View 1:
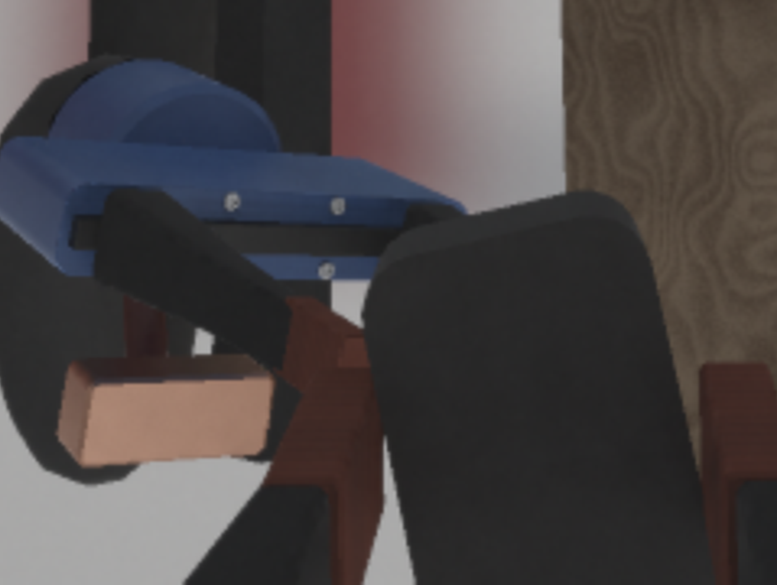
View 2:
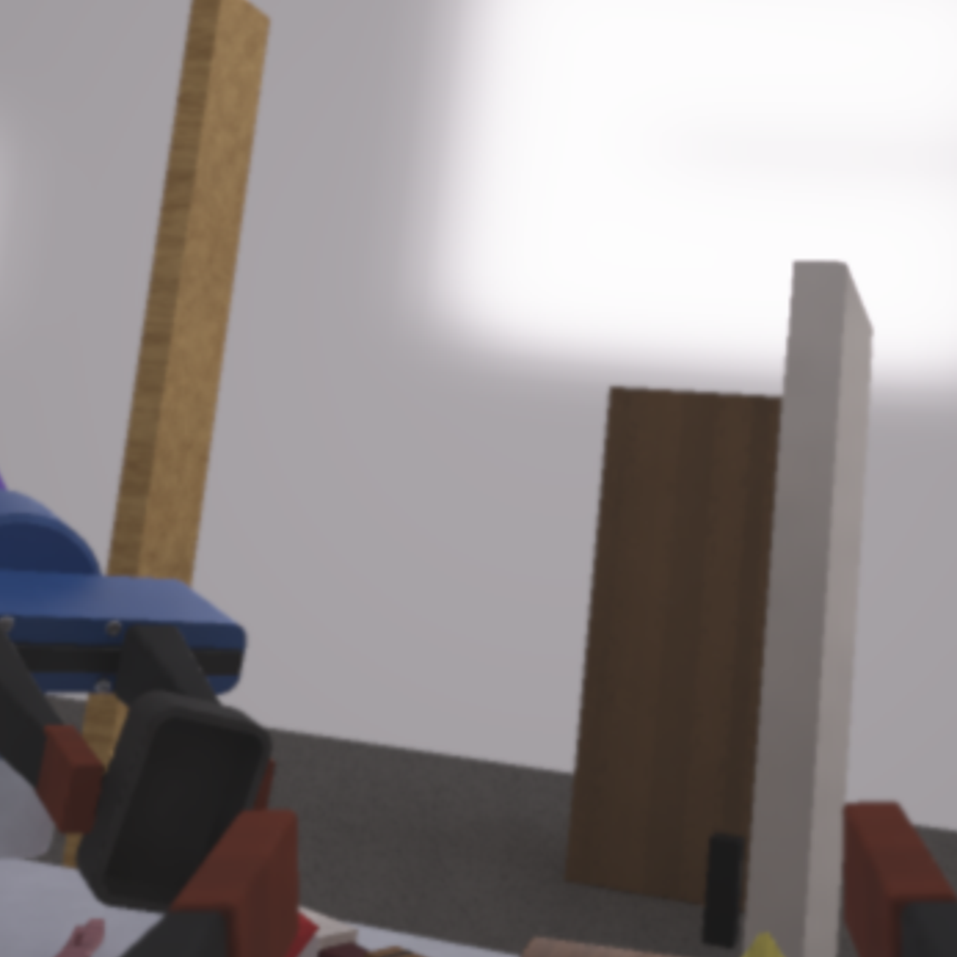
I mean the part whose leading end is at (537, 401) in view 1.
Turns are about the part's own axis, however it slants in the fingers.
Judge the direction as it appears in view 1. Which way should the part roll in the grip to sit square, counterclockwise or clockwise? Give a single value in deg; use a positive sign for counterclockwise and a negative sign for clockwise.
-11
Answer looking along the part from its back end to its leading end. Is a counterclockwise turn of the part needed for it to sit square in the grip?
no
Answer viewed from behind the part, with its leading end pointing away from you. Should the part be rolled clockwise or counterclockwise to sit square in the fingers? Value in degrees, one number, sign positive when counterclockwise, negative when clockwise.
-11
